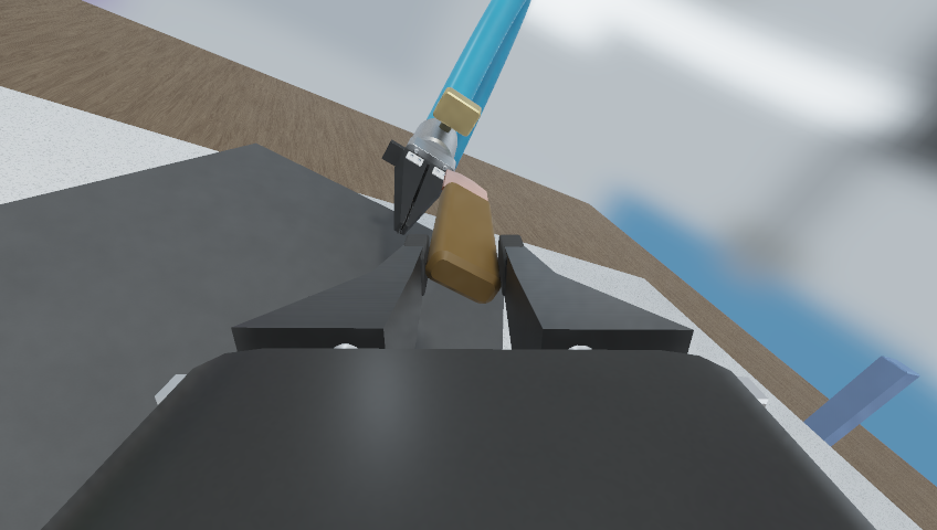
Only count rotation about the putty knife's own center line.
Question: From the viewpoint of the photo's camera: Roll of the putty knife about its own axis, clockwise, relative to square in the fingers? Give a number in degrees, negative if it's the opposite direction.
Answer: 30
